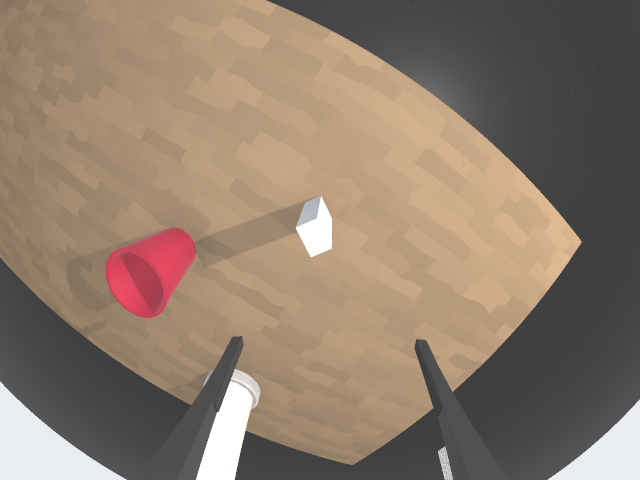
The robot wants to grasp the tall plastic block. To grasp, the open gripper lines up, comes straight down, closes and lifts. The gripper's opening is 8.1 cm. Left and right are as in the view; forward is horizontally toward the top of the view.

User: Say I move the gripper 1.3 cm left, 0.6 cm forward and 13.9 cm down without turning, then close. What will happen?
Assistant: It's held firmly, and lifts cleanly.

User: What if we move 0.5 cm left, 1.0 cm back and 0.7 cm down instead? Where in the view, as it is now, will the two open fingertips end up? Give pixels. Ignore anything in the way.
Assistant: (240, 346) and (399, 350)

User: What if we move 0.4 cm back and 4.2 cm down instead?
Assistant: (261, 301) and (398, 303)
